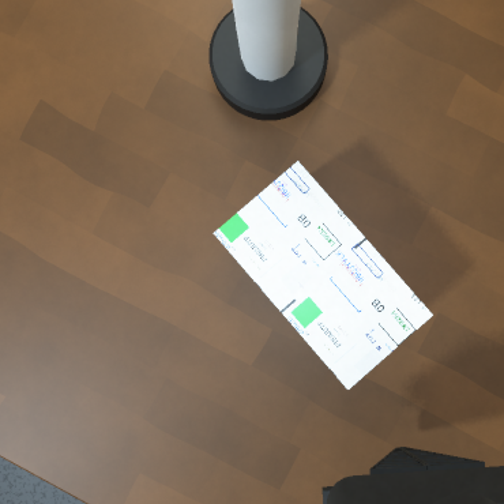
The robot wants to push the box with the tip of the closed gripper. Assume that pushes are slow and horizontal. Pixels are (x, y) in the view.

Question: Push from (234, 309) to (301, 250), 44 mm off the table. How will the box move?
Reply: It slides, and turns clockwise by about 35° (seen from above).
